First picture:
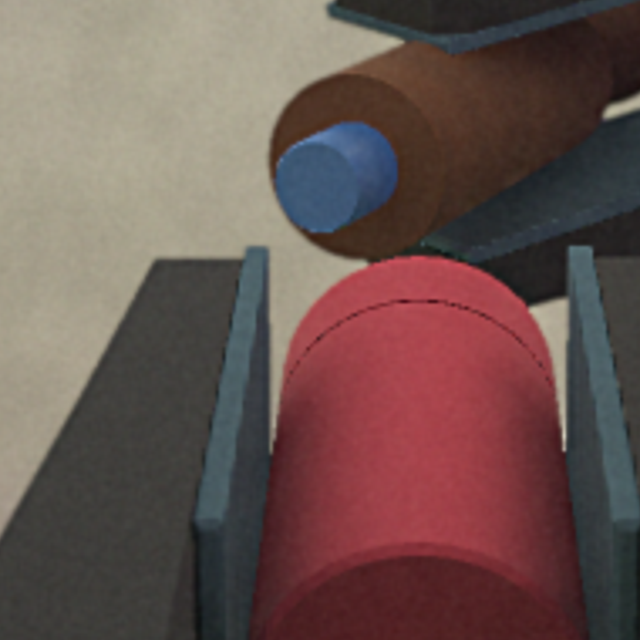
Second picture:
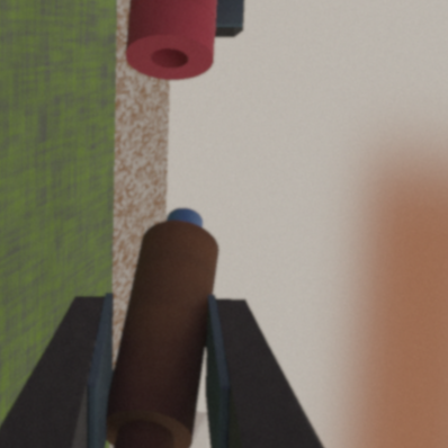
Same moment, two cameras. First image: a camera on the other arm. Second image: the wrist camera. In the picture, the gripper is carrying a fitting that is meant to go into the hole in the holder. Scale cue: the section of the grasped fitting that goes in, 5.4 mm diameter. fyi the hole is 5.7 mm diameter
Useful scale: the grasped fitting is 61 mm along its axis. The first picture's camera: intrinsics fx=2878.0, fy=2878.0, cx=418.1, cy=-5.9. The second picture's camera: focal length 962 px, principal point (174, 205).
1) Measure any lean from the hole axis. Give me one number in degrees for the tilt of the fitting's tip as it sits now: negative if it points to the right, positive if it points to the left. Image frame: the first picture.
+22°
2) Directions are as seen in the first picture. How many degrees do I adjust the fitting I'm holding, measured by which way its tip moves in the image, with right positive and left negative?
22°
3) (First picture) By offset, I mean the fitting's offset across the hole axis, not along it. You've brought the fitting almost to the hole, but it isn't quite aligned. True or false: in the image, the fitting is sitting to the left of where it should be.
True
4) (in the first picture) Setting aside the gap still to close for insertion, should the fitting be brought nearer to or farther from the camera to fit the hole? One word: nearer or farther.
farther
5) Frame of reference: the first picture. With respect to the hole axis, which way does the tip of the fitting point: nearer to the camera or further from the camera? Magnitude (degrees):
Nearer, 2°
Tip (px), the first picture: (316, 187)
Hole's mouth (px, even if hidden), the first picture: (418, 386)
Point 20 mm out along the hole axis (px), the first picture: (418, 259)
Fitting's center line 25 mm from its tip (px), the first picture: (476, 105)
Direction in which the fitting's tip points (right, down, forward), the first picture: [-0.38, 0.15, -0.91]
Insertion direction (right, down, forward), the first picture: [0.00, 0.22, -0.98]
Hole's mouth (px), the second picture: (169, 58)
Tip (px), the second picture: (185, 219)
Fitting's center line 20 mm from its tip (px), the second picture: (165, 329)
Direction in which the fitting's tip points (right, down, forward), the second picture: [0.14, -0.71, 0.69]
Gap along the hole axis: 23.7 mm
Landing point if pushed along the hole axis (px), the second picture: (192, 77)
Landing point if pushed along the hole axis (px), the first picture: (299, 326)
